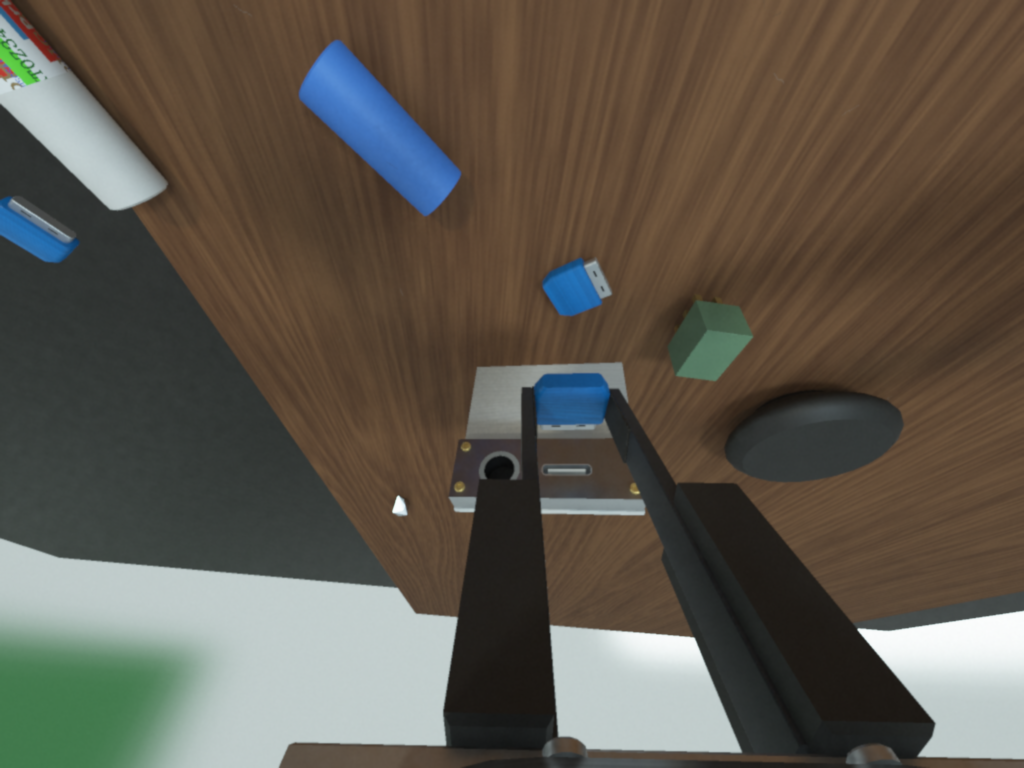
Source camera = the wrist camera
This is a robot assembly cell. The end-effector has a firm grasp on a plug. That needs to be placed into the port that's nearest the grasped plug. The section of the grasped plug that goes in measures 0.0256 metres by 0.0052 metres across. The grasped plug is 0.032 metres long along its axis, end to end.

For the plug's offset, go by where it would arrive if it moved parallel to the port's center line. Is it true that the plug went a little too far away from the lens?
Yes
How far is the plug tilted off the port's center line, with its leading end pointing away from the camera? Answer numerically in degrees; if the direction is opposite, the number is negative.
-1
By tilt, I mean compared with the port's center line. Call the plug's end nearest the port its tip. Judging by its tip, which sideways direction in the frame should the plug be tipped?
Right
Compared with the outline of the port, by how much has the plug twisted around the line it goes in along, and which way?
Anticlockwise, 3°.
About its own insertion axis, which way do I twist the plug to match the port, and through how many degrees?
Clockwise, through 3 degrees.
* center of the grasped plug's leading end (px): [567, 425]
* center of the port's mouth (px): [566, 469]
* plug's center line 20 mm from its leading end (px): [570, 399]
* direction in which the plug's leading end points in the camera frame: [0.04, 0.65, 0.76]
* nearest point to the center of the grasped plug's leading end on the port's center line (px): [565, 428]
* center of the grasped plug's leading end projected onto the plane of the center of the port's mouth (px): [568, 467]
